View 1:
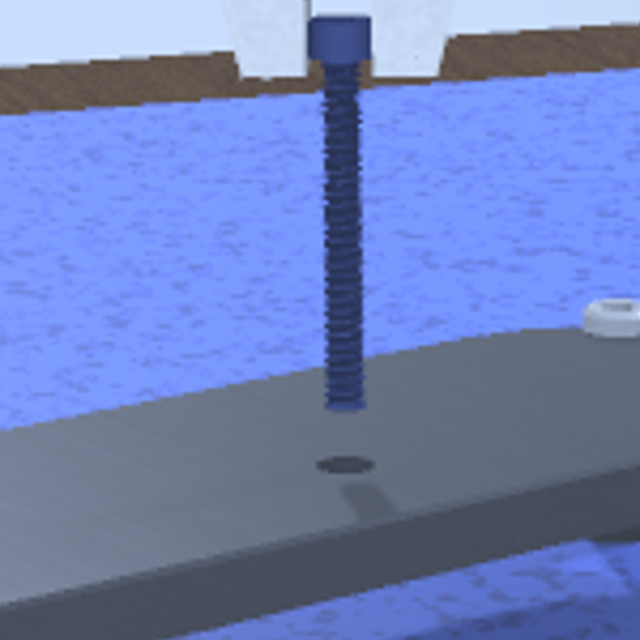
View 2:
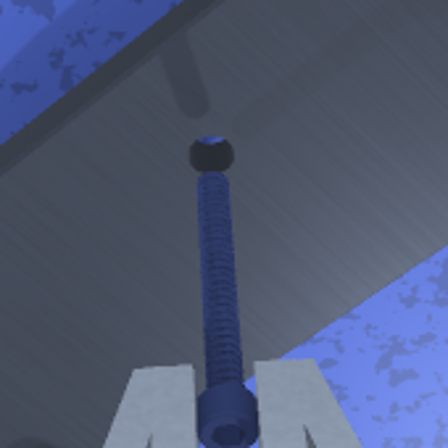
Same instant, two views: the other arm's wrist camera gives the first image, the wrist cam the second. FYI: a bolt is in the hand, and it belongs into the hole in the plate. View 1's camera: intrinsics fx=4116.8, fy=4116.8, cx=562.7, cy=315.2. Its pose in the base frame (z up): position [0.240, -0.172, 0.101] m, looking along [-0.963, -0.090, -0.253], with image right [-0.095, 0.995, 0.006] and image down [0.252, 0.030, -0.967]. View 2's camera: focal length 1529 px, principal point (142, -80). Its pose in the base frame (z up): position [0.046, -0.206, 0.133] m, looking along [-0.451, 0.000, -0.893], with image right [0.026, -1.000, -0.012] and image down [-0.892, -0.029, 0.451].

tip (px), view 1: (345, 408)
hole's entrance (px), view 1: (345, 465)
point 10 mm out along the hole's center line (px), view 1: (344, 328)
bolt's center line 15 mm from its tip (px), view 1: (343, 197)
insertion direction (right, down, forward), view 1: [-0.01, 0.97, 0.25]
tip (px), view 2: (212, 182)
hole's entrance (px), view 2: (211, 155)
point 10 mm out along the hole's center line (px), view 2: (214, 224)
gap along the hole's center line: 4.2 mm
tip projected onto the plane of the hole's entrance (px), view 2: (211, 155)
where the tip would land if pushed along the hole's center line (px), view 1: (345, 465)
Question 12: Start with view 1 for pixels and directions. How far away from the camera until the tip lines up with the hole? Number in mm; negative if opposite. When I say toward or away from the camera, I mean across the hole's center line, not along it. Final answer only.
0.0
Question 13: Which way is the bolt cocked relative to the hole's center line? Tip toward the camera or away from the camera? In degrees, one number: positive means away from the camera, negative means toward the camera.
-5
